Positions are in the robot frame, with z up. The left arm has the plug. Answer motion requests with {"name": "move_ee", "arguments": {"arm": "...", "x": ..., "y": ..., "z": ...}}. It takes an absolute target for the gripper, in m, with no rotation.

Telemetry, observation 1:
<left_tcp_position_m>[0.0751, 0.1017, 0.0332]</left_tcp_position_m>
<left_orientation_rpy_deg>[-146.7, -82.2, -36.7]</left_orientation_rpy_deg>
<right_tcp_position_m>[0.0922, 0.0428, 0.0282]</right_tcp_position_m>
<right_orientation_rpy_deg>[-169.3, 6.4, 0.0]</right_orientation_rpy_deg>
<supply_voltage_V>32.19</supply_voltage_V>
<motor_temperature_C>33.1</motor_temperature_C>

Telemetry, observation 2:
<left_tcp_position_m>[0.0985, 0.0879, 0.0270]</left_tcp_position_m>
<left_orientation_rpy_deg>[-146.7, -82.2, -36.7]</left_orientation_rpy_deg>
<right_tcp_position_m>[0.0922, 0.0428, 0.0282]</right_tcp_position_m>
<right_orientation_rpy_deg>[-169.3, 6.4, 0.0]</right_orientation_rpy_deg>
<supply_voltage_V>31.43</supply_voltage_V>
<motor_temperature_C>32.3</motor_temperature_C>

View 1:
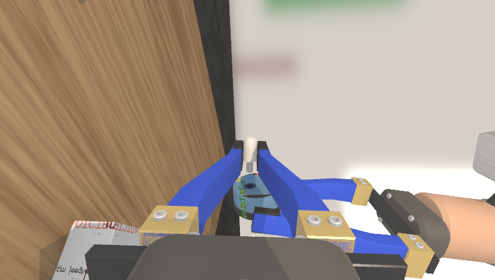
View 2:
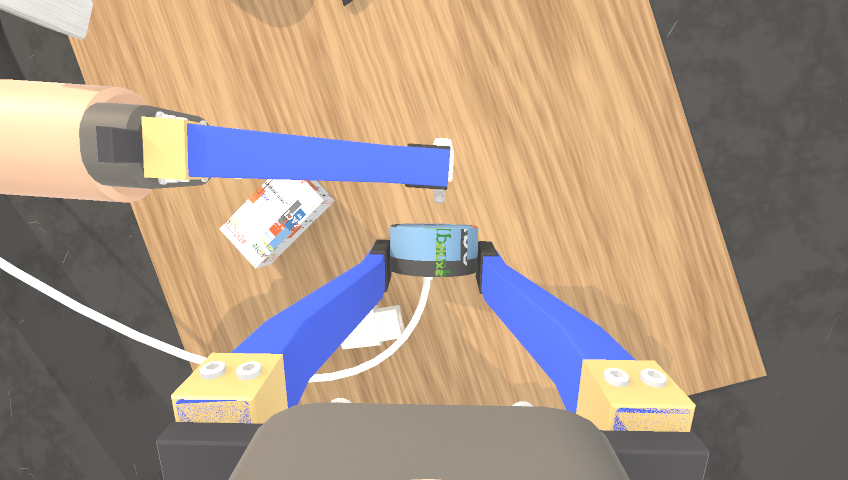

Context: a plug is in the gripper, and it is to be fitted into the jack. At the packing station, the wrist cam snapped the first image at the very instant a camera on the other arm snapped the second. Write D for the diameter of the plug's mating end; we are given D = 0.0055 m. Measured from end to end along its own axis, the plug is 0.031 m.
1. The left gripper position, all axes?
[0.0985, 0.0879, 0.0270]
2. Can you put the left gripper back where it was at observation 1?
{"name": "move_ee", "arguments": {"arm": "left", "x": 0.0751, "y": 0.1017, "z": 0.0332}}
